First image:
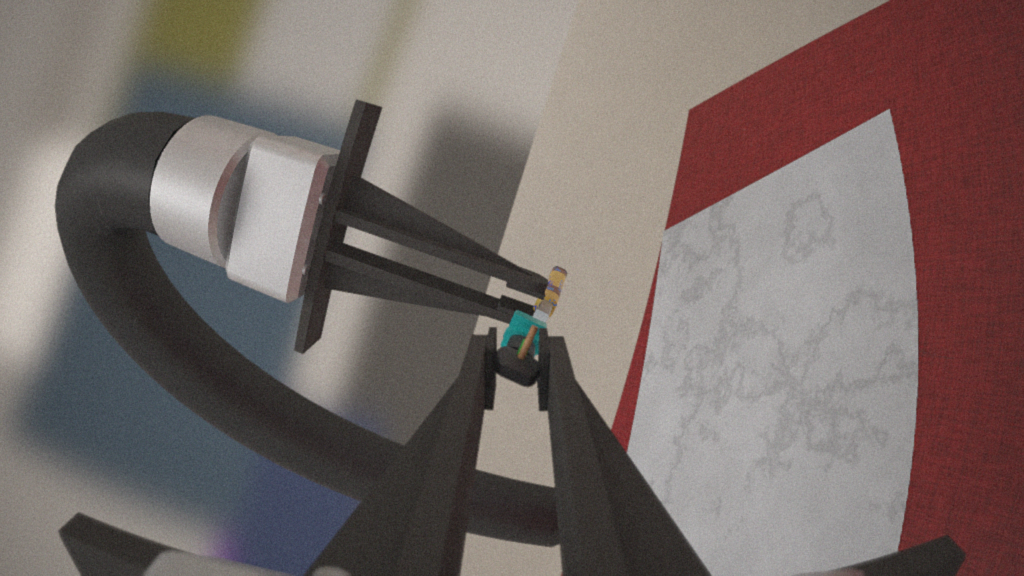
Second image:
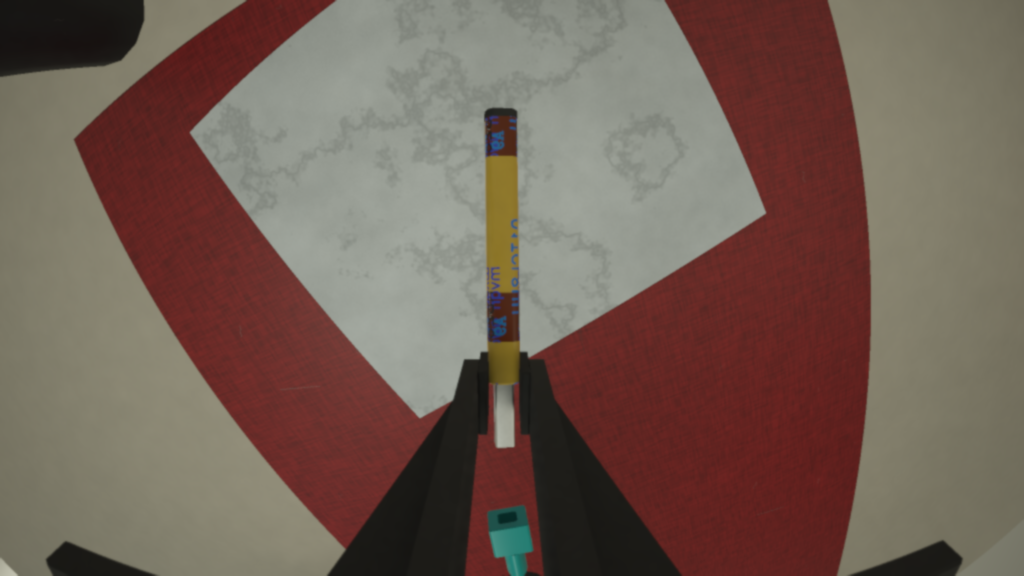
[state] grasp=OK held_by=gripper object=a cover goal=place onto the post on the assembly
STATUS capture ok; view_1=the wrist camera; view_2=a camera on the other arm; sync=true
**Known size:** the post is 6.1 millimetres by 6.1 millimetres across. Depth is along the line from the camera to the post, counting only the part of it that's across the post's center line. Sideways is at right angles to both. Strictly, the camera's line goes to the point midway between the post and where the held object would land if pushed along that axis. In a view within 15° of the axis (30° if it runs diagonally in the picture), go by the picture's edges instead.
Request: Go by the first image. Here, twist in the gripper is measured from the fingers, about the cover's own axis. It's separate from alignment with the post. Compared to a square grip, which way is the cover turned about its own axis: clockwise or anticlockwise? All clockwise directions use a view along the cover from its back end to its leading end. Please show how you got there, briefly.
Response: Across its leading end, its midline runs from [509, 324] to [540, 339]
Square in the fingers, that would run from [507, 331] to [542, 332]
So it's rolled about 23° clockwise
Answer: clockwise
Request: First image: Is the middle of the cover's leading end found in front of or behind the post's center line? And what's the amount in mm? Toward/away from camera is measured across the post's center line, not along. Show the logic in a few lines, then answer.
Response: The first image: leading end at [524, 332], post at [540, 318]
The second image: leading end at [507, 517], post at [504, 443]
Let g be the gap along the axis, d the offset away from the first image's camera, and s the offset to the right in the first image
s ≈ -3.2 mm
In the first image it looks 7.0 mm out along the axis: 0.29 g + 0.96 d + 0.03 s = 7.0
In the second image it looks 25.1 mm out along the axis: 0.93 g + 0.02 d - 0.37 s = 25.1
Solving: g = 25.7 mm, d = -0.4 mm
Answer: 0.4 mm in front
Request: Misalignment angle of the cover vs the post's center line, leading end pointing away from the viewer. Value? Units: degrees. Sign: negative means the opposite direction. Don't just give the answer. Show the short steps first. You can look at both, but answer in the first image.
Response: If it were straight, the cover would be seen about 19° from end-on
It's seen about 10° from end-on
Its back end leans 19 - 10 = 9° toward the viewer, so its leading end points away from the viewer
Answer: 9
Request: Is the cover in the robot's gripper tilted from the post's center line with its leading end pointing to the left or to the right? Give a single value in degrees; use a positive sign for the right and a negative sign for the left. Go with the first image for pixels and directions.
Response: -2
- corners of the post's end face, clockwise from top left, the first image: [536, 308], [549, 315], [543, 327], [530, 321]
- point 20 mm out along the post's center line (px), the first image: [534, 331]
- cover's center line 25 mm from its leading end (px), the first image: [521, 345]
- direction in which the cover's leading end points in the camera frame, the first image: [0.08, -0.08, 0.99]
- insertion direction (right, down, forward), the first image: [0.18, -0.20, 0.96]
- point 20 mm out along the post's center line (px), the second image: [505, 498]
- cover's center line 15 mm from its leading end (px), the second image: [514, 552]
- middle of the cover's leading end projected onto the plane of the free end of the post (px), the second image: [506, 447]
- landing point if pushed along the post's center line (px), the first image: [533, 314]
